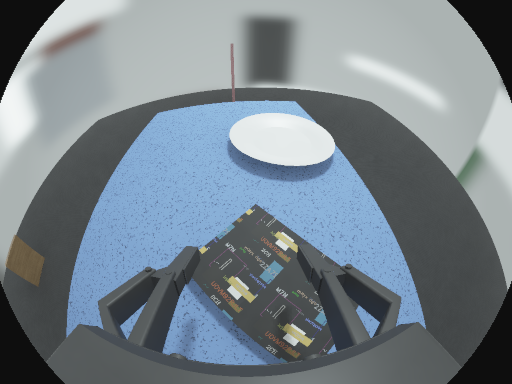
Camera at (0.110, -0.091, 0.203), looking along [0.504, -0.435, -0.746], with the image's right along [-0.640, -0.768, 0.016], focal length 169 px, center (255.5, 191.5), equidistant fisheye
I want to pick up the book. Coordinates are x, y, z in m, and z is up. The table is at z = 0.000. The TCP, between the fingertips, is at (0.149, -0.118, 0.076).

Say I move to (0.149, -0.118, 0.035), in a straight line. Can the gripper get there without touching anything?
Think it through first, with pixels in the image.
Path of the gripper's tip: (248, 254) to (249, 268)
Height above the table: 0.076 m to 0.035 m
Nothing is in the way.
Answer: Yes
